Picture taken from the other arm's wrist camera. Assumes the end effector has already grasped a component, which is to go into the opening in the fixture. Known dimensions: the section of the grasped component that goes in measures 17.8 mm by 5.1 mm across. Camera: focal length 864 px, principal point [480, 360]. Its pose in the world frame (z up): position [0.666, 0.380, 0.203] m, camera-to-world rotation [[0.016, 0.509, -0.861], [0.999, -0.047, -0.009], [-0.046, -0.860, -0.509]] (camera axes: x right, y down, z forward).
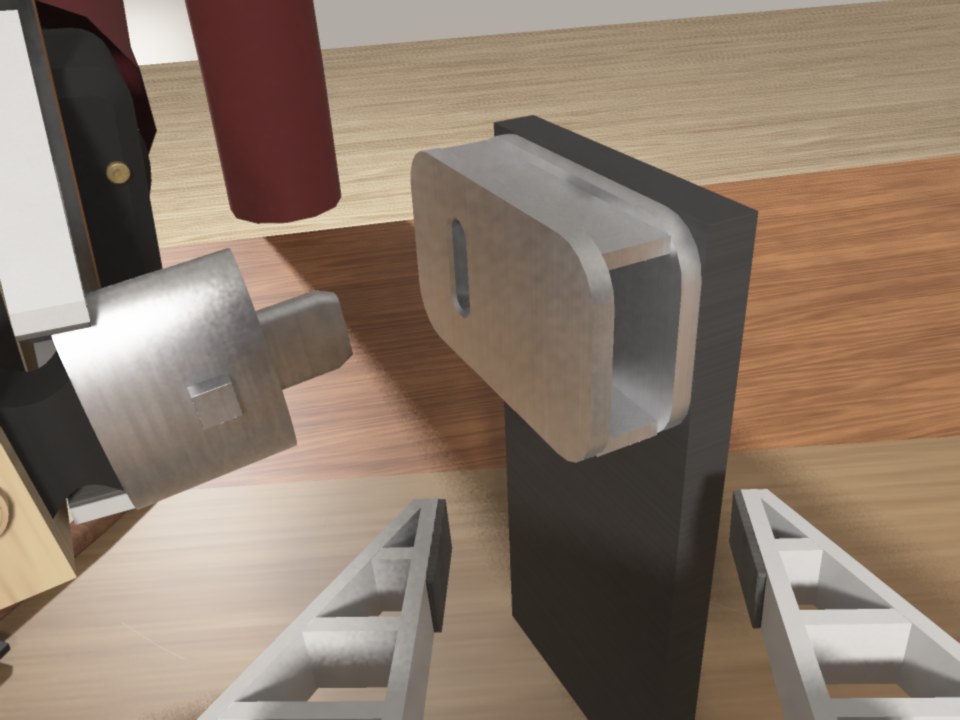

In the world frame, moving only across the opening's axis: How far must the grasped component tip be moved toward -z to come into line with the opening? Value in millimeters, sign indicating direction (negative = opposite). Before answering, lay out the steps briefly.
Move toward the bottom of the picture ≈ -5.1 mm, along [0.41, 0.20, -0.89]
Move away from the viewer ≈ -12.5 mm, along [-0.80, -0.39, -0.46]
z: -5.1 × -0.89 + -12.5 × -0.46 = 10.3 mm
Final answer: -10.3
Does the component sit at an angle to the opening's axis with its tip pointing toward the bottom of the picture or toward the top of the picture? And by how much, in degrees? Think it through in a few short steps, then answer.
Tip at [343, 324]
50 mm back along its center line: [94, 415]
If it were straight, that would be at [85, 392]
The difference has a component of 24.5 px toward the bottom of the picture
At about 5.4 px/mm, that's 24.5 / 5.4 = 4.5 mm
Its back end leans asin(4.5 / 50) = 5° that way, so its tip points toward the top of the picture
Final answer: Up, 5°
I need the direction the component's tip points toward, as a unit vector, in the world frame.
[-0.43, 0.90, 0.11]
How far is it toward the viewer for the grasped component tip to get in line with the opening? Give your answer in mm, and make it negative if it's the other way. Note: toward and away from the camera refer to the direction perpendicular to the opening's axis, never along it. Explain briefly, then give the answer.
Tip at [343, 324], opening at [458, 268]
Gap along the axis ≈ 22.7 mm
Pushed straight in, it lands at [443, 297]
Its miss has a component of 21.9 px away from the viewer
Scale that way ≈ 1.75 px/mm
Offset = 21.9 / 1.75 = 12.5 mm
Final answer: 12.5
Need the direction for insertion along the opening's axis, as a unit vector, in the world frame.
[-0.44, 0.90, 0.00]
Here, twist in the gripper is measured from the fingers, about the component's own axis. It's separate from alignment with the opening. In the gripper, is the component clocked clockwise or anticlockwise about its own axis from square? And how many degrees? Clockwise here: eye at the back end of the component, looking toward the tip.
Anticlockwise, 9°
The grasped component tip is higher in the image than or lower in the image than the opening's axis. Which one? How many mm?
Lower, 5.1 mm
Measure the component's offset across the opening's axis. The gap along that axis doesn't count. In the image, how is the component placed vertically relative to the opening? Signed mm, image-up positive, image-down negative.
-5.1 mm
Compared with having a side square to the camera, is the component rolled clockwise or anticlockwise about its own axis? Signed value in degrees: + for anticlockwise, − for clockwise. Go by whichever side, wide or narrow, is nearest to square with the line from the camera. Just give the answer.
-29
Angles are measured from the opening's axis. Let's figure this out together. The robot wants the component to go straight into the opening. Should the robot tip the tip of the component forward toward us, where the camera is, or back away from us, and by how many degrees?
Back away from us, 3 degrees.
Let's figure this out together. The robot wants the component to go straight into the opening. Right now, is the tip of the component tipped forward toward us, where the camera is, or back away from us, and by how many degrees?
Forward toward us, 3 degrees.
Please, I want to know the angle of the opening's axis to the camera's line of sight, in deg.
68°
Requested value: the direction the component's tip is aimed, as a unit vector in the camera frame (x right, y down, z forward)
[0.88, -0.35, 0.31]
